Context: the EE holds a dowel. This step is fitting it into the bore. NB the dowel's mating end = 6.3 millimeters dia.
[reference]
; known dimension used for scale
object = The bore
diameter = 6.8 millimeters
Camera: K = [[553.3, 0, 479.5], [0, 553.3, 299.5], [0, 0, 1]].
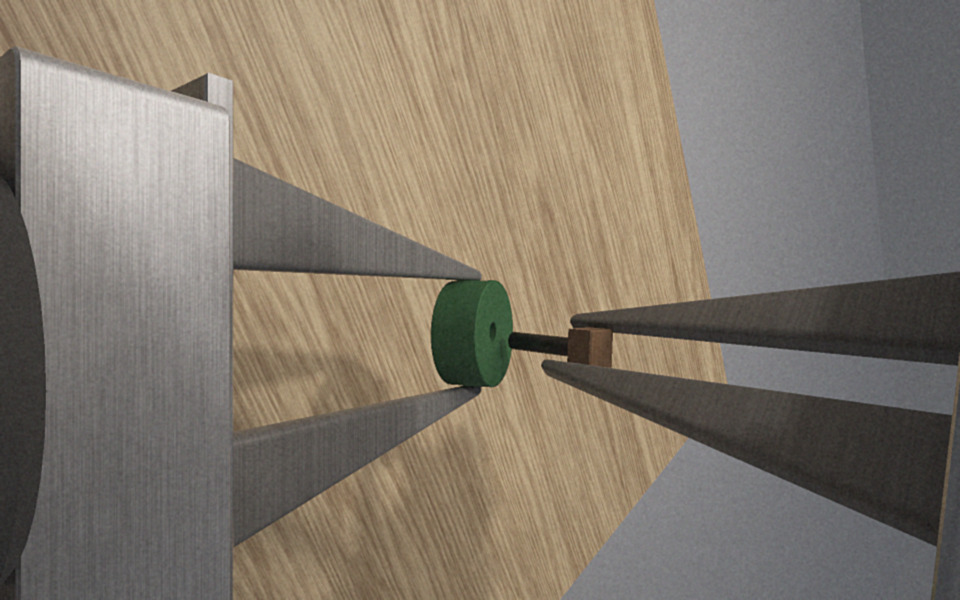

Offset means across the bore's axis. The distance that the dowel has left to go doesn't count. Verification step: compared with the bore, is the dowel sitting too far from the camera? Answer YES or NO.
YES
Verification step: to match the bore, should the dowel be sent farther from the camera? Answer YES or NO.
NO
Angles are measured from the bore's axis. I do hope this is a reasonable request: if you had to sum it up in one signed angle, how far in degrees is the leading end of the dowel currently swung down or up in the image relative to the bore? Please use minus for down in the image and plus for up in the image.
+3.8°
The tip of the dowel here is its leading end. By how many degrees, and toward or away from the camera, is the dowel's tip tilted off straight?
21.3 degrees, away from the camera.
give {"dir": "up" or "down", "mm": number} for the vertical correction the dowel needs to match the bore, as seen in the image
{"dir": "up", "mm": 3}
